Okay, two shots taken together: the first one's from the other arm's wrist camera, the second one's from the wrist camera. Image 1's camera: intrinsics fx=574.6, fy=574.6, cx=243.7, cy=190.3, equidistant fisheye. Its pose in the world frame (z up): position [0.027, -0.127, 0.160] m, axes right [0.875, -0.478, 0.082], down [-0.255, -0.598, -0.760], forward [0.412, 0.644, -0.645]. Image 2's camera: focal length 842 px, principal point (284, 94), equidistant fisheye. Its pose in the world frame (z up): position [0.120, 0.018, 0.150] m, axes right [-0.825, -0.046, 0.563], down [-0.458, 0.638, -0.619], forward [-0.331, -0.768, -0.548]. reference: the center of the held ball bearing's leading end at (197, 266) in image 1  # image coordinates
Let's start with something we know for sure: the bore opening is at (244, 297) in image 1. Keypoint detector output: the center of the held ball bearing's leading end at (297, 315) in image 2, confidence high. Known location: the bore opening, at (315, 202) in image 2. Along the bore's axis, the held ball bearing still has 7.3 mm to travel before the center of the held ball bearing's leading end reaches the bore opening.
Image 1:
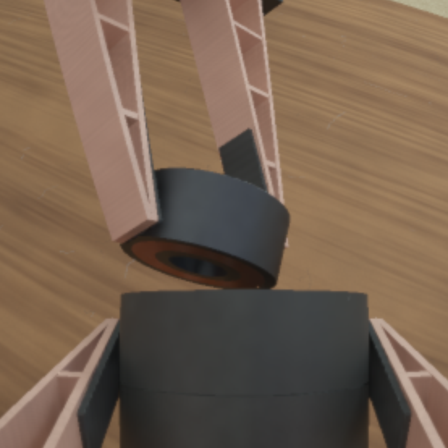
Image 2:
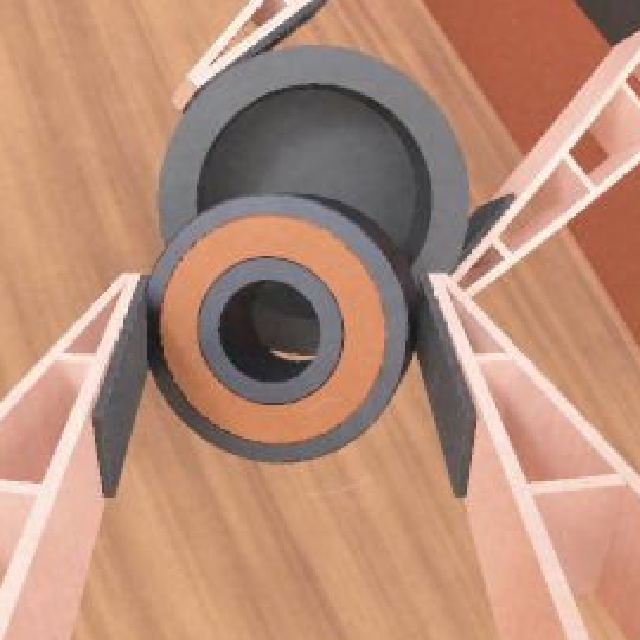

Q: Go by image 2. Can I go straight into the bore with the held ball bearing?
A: No. Swing the held ball bearing's rear end 15 degrees right and 4 degrees down in the image, pivoting on its leading end. Shift the held ball bearing 3 mm right and 16 mm up in the image. Then guide it straight in.
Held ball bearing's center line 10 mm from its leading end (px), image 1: (208, 224)
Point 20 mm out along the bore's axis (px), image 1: (244, 197)
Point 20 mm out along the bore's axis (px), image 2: (322, 213)
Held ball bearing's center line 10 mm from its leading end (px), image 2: (279, 325)
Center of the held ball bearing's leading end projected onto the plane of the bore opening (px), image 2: (296, 305)
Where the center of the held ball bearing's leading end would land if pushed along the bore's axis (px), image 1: (197, 300)
